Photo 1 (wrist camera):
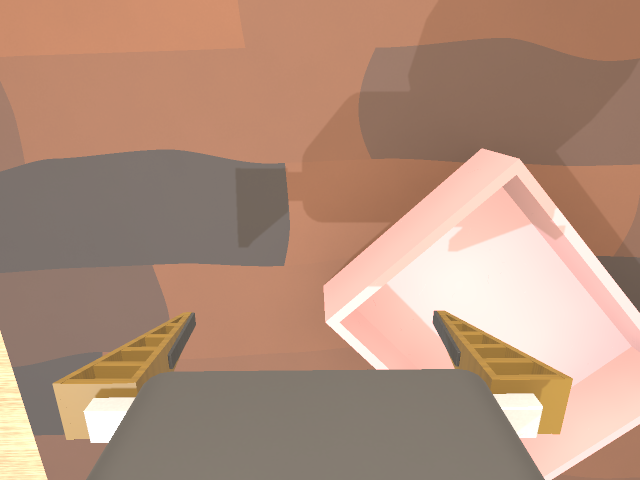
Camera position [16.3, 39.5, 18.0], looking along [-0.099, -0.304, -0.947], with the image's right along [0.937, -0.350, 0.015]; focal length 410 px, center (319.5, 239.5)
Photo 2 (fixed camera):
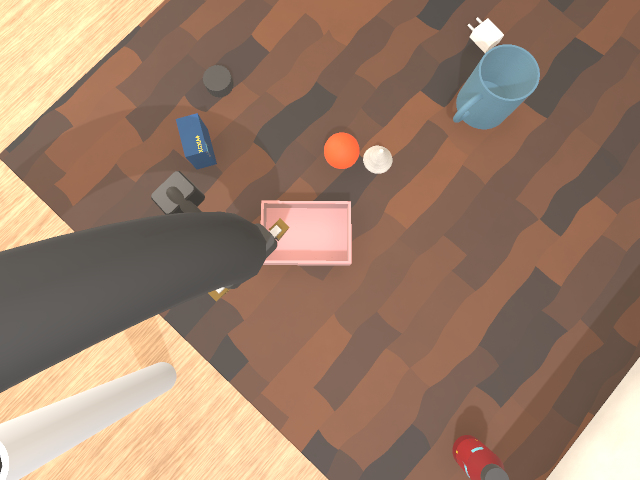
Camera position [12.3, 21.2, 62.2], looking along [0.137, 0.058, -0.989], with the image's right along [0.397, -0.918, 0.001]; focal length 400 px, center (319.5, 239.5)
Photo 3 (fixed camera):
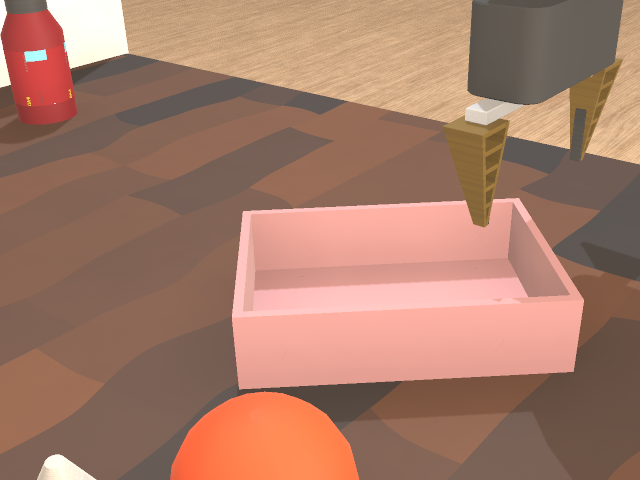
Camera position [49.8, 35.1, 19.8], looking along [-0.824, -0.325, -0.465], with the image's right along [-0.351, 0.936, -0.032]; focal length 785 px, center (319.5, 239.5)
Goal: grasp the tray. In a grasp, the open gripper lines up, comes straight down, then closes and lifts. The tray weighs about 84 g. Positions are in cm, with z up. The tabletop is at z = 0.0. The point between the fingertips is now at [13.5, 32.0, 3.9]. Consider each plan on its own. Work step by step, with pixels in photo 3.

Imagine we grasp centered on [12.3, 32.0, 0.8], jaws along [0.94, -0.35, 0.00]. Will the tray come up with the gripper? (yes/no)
Open fingertips: [482, 268] and [568, 203]
Their height above the table: 0.8 cm
Way in: clear.
The fingers overlap it by 2.6 cm from their tips.
Width at the pads: 1.0 cm
Once gripped, the pads press on it about 20° from head-on.
Weight: about 84 g
Center of mass: [392, 294], 7.8 cm horizontally from the middle of where it's gripped
The pads can hold that.
Answer: yes

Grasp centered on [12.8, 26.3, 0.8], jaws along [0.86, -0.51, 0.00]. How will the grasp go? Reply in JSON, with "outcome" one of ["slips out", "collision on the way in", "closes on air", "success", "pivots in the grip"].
Open fingertips: [354, 252] and [476, 200]
Their height above the table: 0.8 cm
Way in: a finger hits the tray at [356, 207].
Answer: {"outcome": "collision on the way in"}

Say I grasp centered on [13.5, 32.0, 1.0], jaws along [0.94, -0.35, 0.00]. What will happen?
Open fingertips: [479, 278] and [567, 210]
Their height above the table: 1.0 cm
Way in: clear.
The fingers overlap it by 2.4 cm from their tips.
Width at the pads: 1.0 cm
Once gripped, the pads press on it about 20° from head-on.
Weight: about 84 g
Center of mass: [392, 294], 7.7 cm horizontally from the middle of where it's gripped
The pads can hold that.
Answer: It's held firmly, and lifts cleanly.
